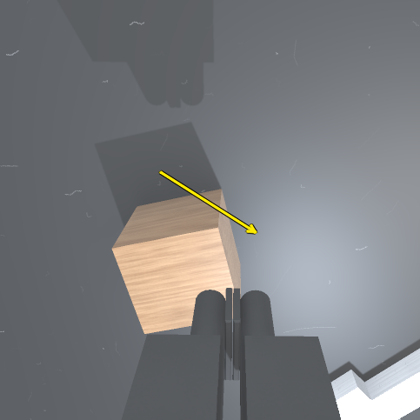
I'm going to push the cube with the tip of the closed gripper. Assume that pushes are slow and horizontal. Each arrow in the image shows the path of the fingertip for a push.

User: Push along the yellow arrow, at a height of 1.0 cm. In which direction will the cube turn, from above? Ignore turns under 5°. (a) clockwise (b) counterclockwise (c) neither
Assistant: a
